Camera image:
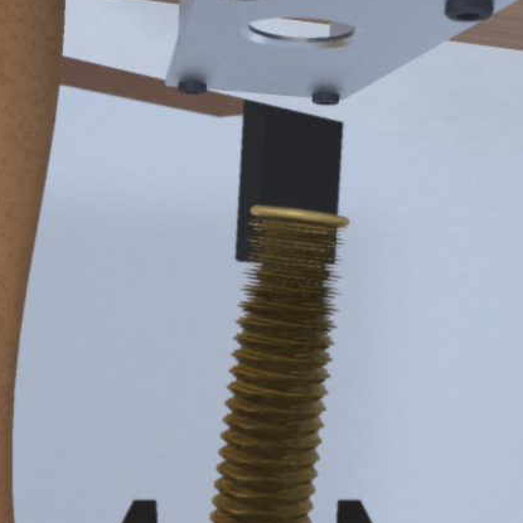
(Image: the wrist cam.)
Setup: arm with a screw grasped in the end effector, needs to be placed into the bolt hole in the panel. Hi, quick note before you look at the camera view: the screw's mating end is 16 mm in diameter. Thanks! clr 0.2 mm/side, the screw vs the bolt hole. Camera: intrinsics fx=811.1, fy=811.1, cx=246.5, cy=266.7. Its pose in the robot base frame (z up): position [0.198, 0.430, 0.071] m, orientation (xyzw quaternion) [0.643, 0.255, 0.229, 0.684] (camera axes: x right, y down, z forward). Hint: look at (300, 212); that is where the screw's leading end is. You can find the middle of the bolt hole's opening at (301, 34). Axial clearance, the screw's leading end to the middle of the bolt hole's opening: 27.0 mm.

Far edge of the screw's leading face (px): (300, 214)
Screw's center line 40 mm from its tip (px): (267, 467)
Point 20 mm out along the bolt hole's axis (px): (294, 166)
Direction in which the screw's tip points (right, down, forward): [0.13, -0.99, -0.03]
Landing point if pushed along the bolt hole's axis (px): (310, 35)
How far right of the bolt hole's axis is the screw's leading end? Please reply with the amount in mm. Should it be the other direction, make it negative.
1
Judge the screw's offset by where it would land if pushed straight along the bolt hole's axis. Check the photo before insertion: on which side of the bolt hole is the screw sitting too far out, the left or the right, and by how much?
The right, 1 mm
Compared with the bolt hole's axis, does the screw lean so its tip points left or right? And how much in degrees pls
Right, 4°
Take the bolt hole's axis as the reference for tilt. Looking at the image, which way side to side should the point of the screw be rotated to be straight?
Left
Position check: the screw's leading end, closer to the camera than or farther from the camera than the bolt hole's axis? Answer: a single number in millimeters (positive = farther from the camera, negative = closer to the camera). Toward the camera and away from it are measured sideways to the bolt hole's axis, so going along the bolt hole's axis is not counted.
0
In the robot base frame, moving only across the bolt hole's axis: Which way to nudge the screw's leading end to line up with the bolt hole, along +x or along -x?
-x
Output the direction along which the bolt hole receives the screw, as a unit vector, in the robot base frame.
[0.00, 0.00, -1.00]
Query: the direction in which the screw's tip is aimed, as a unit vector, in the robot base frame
[0.06, 0.04, -1.00]
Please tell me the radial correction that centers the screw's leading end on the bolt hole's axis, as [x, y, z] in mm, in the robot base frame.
[-1.3, -0.6, 0.0]
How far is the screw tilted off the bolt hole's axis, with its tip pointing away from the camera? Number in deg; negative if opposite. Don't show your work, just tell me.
1
